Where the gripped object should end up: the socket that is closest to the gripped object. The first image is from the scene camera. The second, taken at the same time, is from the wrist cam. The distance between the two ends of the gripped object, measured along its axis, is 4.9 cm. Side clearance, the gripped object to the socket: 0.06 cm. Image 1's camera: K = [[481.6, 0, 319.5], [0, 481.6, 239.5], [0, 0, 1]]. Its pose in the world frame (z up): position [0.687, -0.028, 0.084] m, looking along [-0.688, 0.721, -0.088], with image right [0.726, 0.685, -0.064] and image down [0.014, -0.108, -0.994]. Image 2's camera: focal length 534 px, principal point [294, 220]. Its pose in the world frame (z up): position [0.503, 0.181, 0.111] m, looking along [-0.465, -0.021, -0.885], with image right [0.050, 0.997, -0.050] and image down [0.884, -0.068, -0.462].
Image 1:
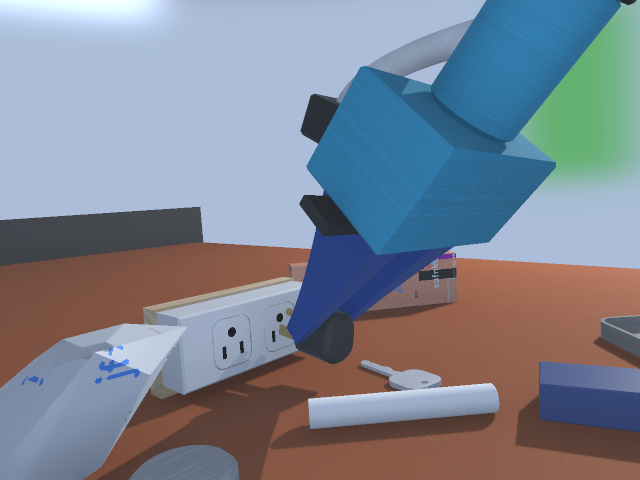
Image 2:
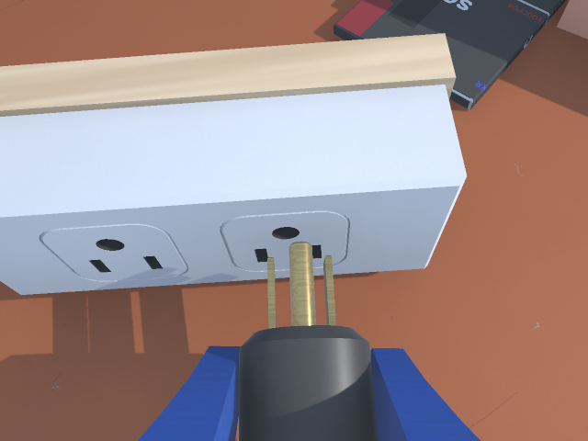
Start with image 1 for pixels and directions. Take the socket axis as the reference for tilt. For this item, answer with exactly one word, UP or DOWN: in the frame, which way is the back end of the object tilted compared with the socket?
DOWN
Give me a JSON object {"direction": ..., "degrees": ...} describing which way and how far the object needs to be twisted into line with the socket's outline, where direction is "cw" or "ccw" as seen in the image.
{"direction": "ccw", "degrees": 3}
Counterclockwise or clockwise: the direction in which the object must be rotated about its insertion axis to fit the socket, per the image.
counterclockwise
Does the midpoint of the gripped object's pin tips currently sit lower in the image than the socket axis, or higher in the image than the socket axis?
higher
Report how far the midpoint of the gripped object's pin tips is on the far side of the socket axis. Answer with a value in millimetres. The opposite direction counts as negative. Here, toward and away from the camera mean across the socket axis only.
1.0
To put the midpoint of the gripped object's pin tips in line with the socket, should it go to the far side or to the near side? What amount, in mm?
near side, 1.0 mm
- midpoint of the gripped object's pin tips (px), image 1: [287, 319]
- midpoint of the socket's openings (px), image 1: [280, 326]
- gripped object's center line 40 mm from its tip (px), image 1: [332, 336]
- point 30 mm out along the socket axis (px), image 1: [312, 333]
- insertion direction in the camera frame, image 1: [-0.73, -0.01, 0.69]
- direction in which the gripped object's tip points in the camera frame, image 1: [-0.72, -0.13, 0.69]
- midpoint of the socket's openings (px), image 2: [287, 244]
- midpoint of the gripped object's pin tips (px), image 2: [299, 252]
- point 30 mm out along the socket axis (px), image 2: [293, 379]
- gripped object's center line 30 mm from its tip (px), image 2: [305, 398]
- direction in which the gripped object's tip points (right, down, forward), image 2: [-0.04, -0.93, 0.36]
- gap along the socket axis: 4.2 mm
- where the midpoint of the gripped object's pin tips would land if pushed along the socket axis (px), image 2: [298, 235]
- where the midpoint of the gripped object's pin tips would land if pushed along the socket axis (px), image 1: [283, 318]
